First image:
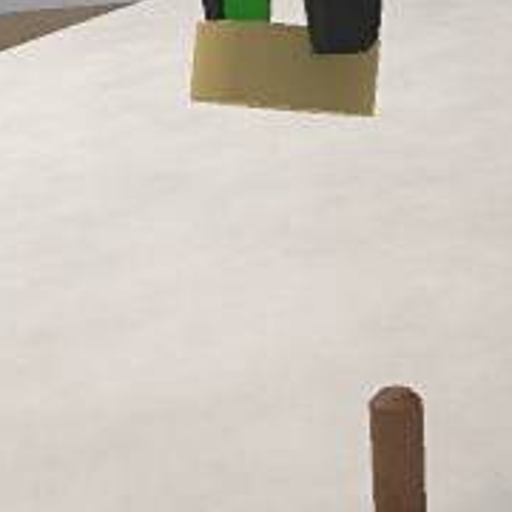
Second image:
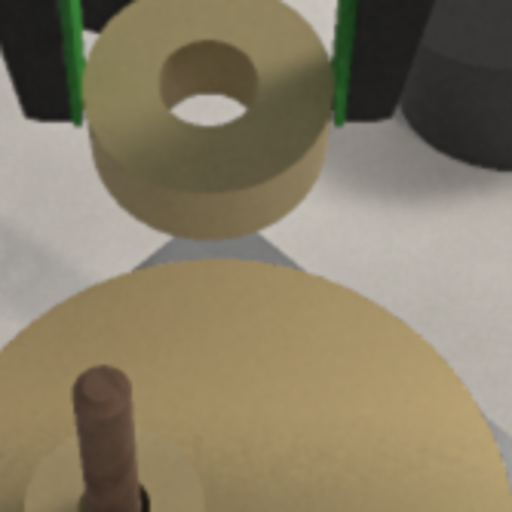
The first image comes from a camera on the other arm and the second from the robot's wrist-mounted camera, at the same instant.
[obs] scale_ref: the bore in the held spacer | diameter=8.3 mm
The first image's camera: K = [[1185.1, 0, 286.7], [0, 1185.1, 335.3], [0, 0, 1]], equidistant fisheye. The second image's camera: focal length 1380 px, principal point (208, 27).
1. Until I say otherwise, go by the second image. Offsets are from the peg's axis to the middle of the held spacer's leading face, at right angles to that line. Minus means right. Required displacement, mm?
11.3 mm

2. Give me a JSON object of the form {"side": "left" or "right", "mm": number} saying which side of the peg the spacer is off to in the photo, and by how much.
{"side": "right", "mm": 11.3}

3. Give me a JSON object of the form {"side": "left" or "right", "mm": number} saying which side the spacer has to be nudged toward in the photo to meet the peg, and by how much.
{"side": "left", "mm": 11.3}

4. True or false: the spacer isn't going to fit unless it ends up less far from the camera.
True

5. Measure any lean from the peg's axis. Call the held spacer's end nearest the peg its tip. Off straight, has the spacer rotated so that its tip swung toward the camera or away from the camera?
Away from the camera

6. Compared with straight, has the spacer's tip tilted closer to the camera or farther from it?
Farther from the camera.

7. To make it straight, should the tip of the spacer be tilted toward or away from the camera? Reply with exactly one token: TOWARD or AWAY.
TOWARD
